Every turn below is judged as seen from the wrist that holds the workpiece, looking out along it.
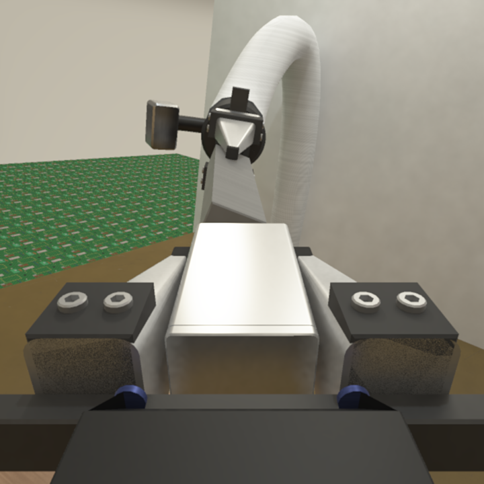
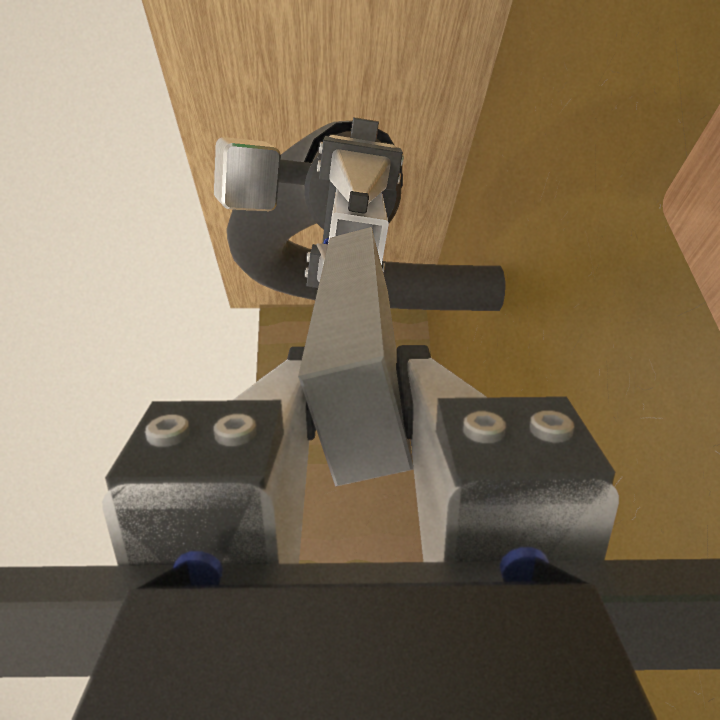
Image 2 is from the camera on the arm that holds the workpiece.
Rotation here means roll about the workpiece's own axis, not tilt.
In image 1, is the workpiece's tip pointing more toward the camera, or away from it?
Toward
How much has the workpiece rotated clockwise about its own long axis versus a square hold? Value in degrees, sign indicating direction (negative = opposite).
-14
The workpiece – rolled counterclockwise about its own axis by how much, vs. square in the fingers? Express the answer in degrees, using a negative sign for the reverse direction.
+14
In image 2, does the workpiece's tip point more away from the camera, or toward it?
Away
